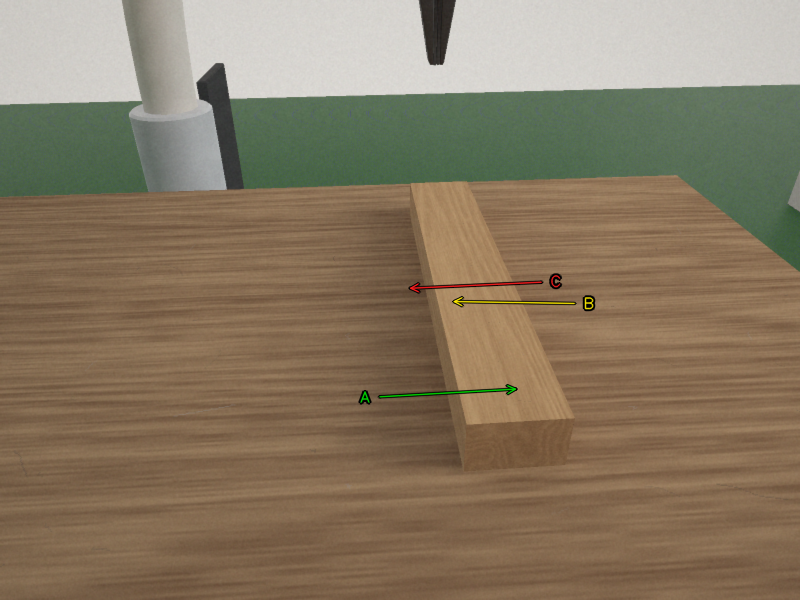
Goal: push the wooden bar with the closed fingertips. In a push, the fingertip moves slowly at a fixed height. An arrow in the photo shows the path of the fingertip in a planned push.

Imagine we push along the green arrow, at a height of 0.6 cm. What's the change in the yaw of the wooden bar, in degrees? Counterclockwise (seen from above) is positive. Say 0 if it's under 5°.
14
